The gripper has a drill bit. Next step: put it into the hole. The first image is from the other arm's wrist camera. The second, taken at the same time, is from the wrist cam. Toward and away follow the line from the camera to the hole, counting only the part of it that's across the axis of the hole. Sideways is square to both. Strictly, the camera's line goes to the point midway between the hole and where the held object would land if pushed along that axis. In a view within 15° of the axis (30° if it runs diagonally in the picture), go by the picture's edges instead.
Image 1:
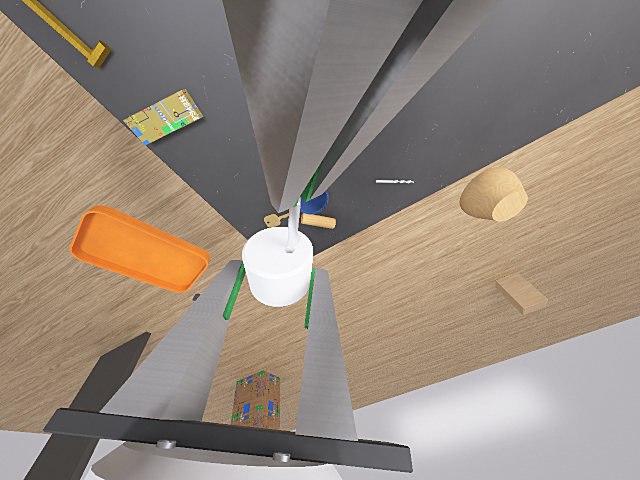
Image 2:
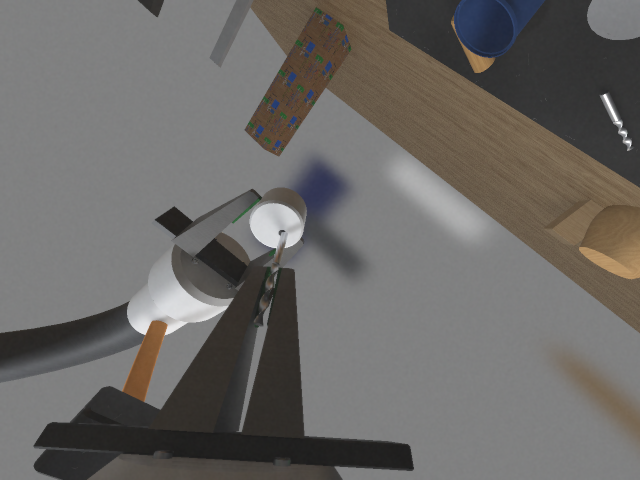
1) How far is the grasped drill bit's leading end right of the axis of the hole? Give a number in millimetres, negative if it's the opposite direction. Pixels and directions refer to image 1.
1

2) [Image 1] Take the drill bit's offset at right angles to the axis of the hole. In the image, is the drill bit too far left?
No

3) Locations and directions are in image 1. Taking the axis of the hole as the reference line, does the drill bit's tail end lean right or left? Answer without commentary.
right

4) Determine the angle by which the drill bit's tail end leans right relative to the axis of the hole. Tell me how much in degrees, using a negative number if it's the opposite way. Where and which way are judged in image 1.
3

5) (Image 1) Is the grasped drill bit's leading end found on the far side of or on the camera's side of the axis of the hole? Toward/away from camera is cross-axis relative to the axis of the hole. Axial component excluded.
far side

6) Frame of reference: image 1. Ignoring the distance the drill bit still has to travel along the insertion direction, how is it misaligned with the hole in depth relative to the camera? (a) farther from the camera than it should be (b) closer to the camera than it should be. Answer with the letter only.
a

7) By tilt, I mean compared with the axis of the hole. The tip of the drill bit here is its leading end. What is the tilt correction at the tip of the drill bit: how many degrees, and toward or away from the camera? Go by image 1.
6° toward the camera
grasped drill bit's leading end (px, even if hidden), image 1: x=291, y=244
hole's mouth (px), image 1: x=289, y=249
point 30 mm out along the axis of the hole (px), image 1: x=288, y=201
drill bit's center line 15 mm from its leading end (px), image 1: x=293, y=224
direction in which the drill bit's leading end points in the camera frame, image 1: [-0.15, 0.64, 0.76]
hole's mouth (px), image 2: x=282, y=233
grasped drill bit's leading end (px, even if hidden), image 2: x=284, y=234
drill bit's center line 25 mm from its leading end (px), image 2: x=277, y=259
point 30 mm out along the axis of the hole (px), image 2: x=273, y=259
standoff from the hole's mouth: 2 mm
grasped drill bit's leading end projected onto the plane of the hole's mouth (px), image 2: x=285, y=232
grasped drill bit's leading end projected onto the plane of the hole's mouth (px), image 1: x=291, y=247

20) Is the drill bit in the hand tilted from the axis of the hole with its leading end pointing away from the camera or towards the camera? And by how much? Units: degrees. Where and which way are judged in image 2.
7 deg towards

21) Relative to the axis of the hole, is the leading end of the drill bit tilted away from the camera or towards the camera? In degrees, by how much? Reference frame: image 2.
7 deg towards
